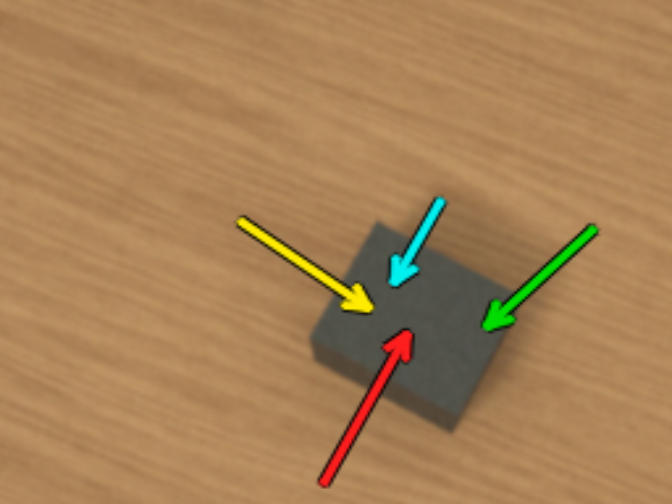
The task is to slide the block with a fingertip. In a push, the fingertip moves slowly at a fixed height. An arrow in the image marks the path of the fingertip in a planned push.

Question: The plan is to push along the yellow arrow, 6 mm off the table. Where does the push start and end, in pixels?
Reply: From (241, 221) to (368, 307)

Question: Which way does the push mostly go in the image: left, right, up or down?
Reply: right

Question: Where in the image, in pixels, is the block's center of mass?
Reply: (415, 329)

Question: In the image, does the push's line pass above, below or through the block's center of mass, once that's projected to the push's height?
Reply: Through it

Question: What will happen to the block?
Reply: It slides along with almost no turn.
